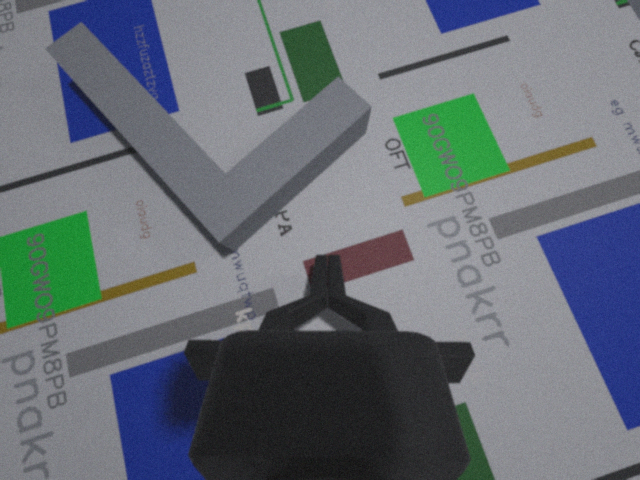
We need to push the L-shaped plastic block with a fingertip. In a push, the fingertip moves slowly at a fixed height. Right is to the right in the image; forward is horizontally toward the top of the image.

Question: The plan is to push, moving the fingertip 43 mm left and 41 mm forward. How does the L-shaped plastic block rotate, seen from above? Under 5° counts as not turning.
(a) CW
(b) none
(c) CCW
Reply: b

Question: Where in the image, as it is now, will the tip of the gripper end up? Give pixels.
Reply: (244, 185)

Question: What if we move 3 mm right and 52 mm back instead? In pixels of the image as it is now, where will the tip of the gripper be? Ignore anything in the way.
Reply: (334, 373)

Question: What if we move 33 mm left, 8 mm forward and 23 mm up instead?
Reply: (250, 235)

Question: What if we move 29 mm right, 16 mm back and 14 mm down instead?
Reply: (382, 296)

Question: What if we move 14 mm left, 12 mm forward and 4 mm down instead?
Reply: (299, 240)
